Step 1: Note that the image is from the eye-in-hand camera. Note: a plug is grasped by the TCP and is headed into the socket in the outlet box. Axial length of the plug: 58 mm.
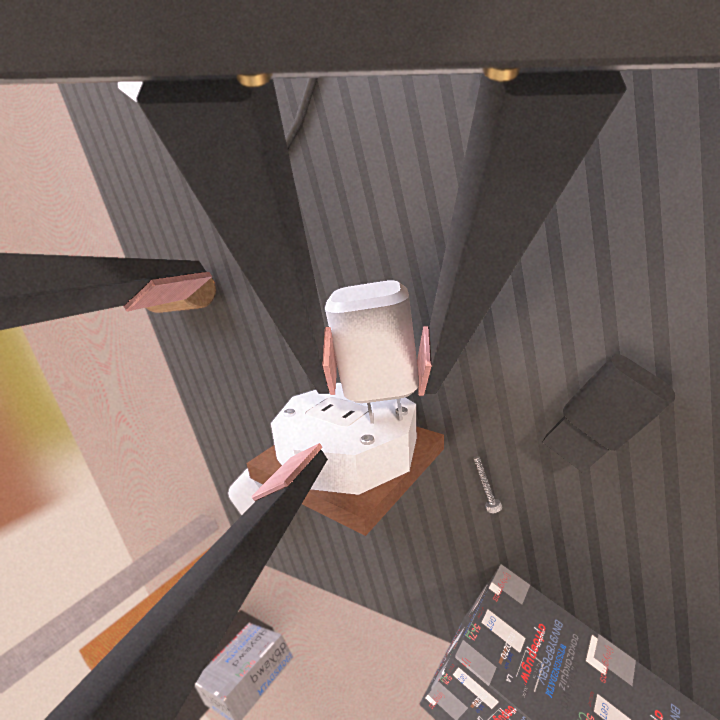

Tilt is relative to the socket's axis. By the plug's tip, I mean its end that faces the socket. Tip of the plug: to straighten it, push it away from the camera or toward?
Toward
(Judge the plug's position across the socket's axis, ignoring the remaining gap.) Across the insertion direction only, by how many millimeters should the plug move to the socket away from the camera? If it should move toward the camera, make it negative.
+11.7 mm
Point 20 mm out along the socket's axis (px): [333, 371]
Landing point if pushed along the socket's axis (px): [386, 420]
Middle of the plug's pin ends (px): [386, 418]
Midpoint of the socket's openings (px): [337, 410]
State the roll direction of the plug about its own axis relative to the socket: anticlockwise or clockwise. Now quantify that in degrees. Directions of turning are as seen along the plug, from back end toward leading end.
Anticlockwise, 34°
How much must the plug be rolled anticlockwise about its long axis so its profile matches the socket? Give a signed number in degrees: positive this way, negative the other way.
-34
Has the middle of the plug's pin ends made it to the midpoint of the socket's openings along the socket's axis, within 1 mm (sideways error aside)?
Yes
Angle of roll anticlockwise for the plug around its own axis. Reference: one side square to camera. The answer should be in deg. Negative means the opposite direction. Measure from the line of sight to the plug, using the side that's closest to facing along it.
-4
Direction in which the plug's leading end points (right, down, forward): [0.16, 0.88, 0.44]
